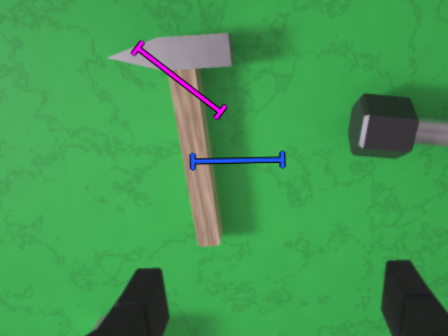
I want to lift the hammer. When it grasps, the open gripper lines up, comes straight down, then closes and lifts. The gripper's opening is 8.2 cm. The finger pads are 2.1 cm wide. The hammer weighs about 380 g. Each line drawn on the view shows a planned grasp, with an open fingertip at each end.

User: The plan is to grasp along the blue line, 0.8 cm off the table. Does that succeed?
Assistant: No
